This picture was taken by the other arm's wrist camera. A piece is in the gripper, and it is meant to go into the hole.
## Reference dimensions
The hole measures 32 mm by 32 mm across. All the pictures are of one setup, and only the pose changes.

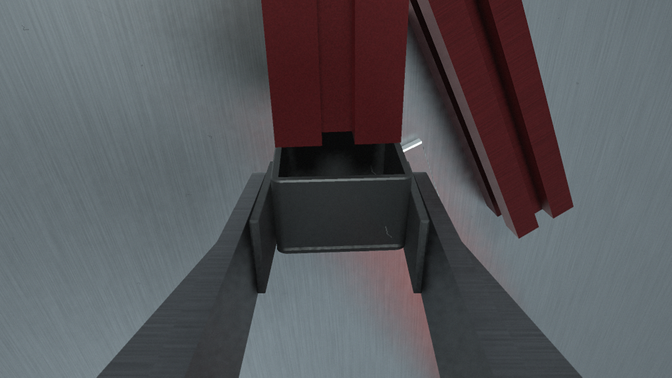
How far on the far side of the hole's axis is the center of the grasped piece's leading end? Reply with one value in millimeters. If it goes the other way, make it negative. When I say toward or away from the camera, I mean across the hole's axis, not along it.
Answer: -2.1
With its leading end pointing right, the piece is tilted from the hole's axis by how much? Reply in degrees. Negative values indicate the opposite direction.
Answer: 1.2

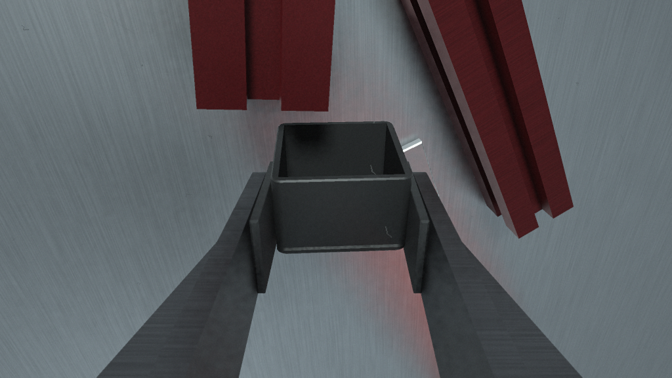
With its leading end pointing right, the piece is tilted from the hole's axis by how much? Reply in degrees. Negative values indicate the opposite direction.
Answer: -4.3

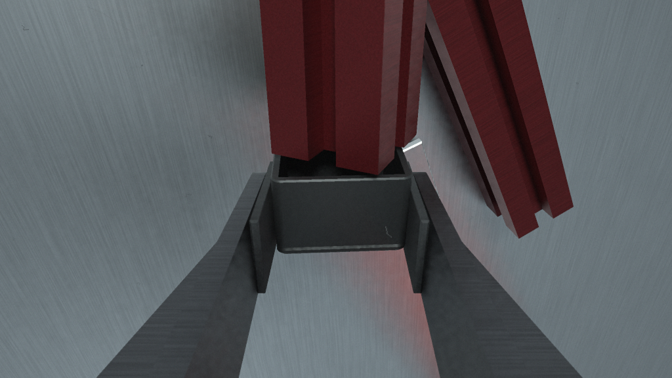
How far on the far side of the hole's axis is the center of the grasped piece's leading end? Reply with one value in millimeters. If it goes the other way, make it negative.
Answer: -1.5
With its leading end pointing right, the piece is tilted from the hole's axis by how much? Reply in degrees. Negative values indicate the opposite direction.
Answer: 0.6

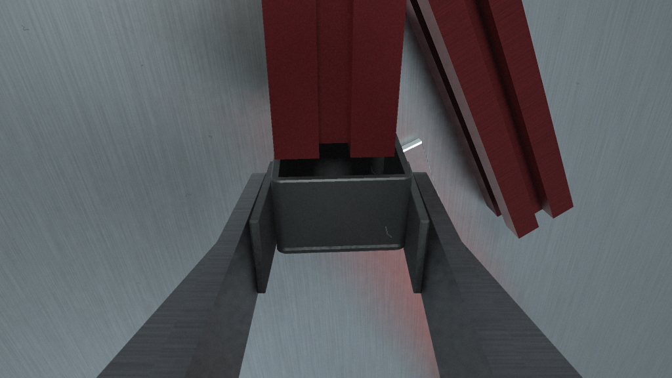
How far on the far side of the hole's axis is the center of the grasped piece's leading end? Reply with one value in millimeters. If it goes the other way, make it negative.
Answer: 1.1
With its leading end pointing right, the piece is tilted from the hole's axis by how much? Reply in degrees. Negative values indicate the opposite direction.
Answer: 0.0

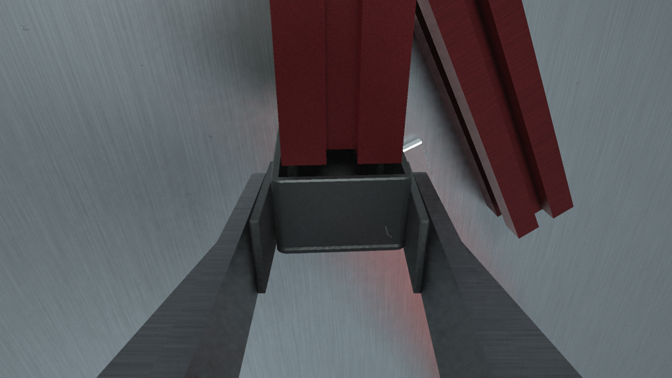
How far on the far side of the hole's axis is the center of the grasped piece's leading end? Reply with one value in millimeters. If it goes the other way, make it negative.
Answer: 0.0
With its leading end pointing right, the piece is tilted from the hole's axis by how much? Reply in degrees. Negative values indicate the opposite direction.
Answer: 0.0

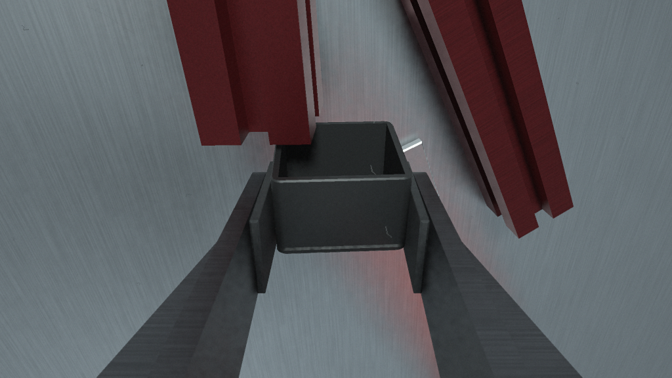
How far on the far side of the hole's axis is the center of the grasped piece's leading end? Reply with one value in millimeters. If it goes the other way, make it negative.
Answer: 11.8
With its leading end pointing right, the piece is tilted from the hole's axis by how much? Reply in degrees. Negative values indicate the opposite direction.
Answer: 3.3

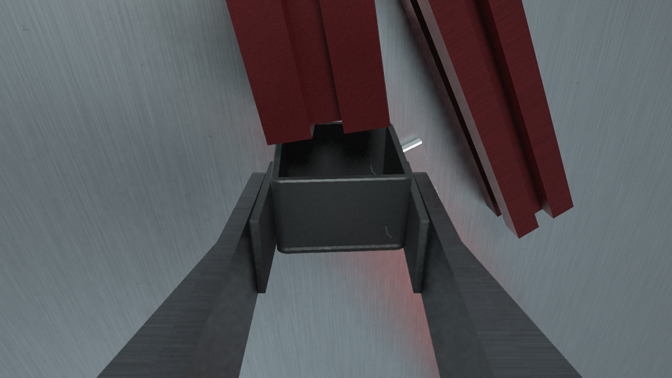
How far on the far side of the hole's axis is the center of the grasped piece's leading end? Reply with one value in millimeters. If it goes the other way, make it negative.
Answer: -0.5
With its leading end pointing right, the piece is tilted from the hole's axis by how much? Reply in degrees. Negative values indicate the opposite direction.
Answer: 10.4

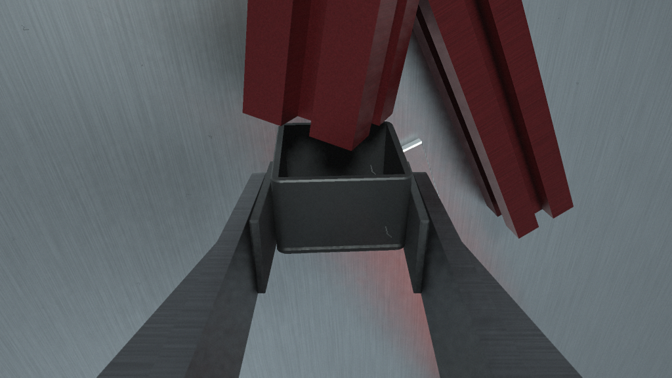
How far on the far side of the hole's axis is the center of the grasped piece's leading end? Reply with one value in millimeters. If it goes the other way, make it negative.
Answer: -0.9
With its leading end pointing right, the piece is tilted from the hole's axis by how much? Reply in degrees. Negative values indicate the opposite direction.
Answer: -8.8
